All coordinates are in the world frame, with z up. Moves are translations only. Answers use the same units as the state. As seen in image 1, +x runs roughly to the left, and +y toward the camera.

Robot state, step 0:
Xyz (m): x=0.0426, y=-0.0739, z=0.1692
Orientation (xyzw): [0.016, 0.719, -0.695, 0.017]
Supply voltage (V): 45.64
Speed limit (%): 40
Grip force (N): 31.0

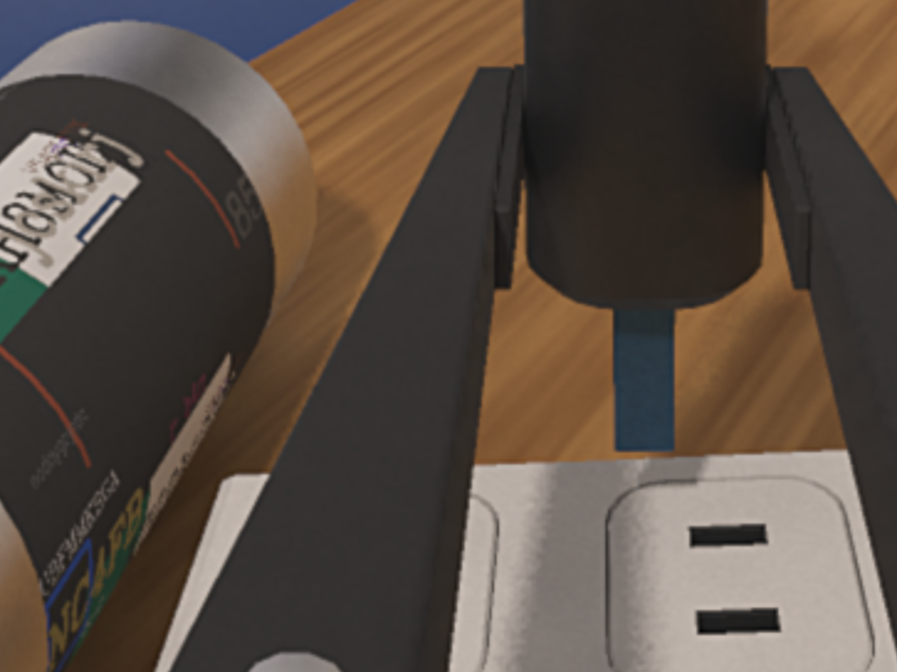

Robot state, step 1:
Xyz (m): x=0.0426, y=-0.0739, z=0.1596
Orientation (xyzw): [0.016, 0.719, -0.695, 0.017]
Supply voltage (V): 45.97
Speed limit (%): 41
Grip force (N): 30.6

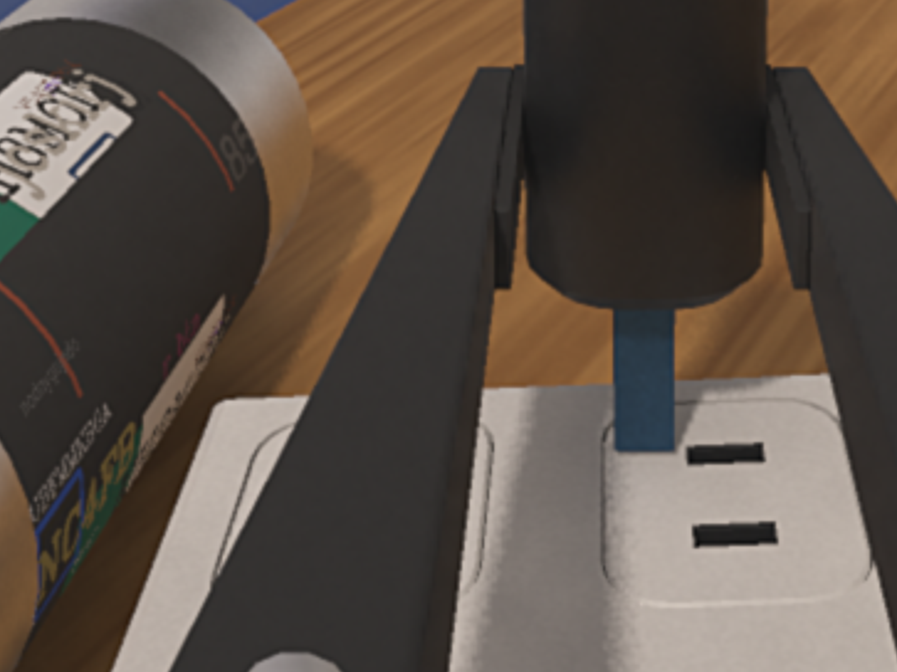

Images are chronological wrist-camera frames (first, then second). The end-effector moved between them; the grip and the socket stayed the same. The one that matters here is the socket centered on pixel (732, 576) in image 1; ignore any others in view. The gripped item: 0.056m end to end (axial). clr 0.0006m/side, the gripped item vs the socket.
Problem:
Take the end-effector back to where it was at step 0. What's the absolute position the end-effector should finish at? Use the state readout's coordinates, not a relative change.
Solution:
x=0.0426, y=-0.0739, z=0.1692
